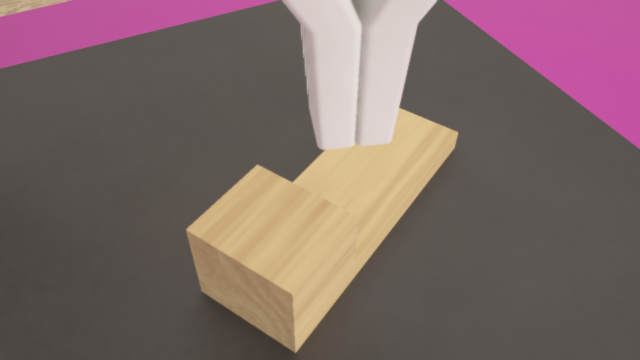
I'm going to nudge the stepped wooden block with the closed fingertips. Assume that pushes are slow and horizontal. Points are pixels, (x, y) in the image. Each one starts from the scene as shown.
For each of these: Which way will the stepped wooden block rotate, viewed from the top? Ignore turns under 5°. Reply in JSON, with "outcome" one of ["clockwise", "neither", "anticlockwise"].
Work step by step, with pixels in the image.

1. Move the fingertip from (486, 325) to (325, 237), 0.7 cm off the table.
Center of mass: (315, 221)
The line of the push goes through the center of mass.
That leaves almost no lever to turn it.
Answer: {"outcome": "neither"}

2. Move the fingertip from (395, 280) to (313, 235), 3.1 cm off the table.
Center of mass: (315, 221)
Looking along the push, its line passes 1.8 cm left of the center of mass.
Pushing on the left turns it clockwise.
Answer: {"outcome": "clockwise"}

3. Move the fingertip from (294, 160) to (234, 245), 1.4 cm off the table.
Center of mass: (315, 221)
Looking along the push, its line passes 2.1 cm right of the center of mass.
Pushing on the right turns it counterclockwise.
Answer: {"outcome": "anticlockwise"}

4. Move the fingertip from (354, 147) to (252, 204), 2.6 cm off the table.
Center of mass: (315, 221)
Looking along the push, its line passes 1.2 cm right of the center of mass.
Pushing on the right turns it counterclockwise.
Answer: {"outcome": "anticlockwise"}

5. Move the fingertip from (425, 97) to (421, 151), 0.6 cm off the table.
Center of mass: (315, 221)
Looking along the push, its line passes 3.8 cm left of the center of mass.
Pushing on the left turns it clockwise.
Answer: {"outcome": "clockwise"}

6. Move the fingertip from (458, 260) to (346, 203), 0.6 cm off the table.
Center of mass: (315, 221)
Looking along the push, its line passes 2.0 cm right of the center of mass.
Pushing on the right turns it counterclockwise.
Answer: {"outcome": "anticlockwise"}
